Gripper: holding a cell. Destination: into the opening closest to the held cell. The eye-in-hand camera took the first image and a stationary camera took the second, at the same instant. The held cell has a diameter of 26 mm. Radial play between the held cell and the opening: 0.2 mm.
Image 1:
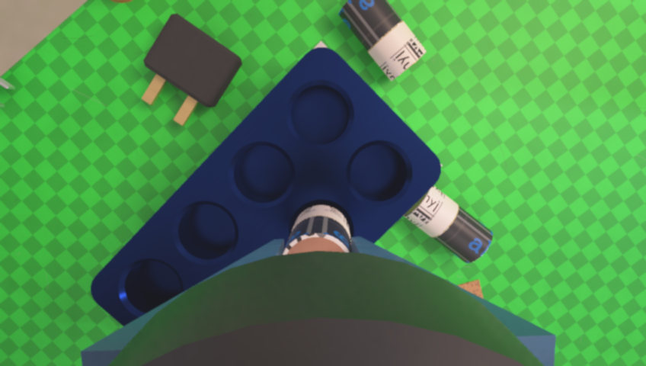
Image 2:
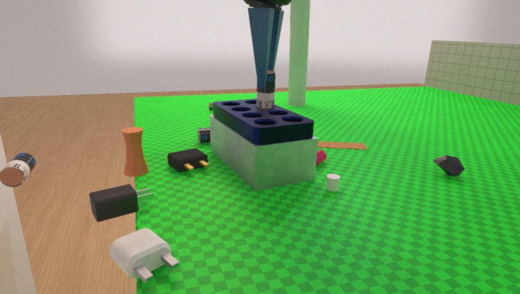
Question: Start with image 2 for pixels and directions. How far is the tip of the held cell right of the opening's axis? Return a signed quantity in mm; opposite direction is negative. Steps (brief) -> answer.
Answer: Tip at (265, 106), opening at (265, 107)
Gap along the axis ≈ 0.8 mm
Pushed straight in, it lands at (265, 107)
Its miss has a component of 0.1 px right
Scale that way ≈ 0.69 px/mm
Offset = 0.1 / 0.69 = 0.1 mm
Answer: 0.1
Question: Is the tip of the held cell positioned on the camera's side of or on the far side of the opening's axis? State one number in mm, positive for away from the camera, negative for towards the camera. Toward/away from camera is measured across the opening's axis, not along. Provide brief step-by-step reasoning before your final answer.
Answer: Image 2: tip at (265, 106), opening at (265, 107)
Image 1: tip at (321, 232), opening at (321, 231)
Let g be the gap along the axis, d the offset away from image 2's camera, and s the offset to the right in image 2
s ≈ 0.2 mm
In image 2 it looks 0.7 mm out along the axis: 0.98 g + 0.21 d = 0.7
In image 1 it looks 0.0 mm across the axis (right is positive): 0.97 d + 0.25 s = 0.0
Solving: g = 0.7 mm, d = -0.1 mm
Answer: -0.1
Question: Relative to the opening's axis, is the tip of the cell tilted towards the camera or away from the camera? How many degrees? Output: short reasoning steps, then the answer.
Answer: If it were straight, the cell would be seen about 78° from end-on
It's seen about 75° from end-on
Its back end leans 78 - 75 = 3° towards the camera, so its tip points away from the camera
Answer: Away, 3 degrees
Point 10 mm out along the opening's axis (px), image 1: (321, 237)
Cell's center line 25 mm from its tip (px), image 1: (319, 248)
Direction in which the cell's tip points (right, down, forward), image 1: [0.03, -0.16, 0.99]
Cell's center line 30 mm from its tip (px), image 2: (265, 85)
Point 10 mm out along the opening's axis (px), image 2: (265, 100)
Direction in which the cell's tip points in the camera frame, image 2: [-0.02, 0.93, 0.37]
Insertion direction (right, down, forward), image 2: [-0.02, 0.95, 0.32]
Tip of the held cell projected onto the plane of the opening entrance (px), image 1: (321, 232)
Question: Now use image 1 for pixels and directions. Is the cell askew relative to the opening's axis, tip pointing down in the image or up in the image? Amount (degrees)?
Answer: Up, 1 degree
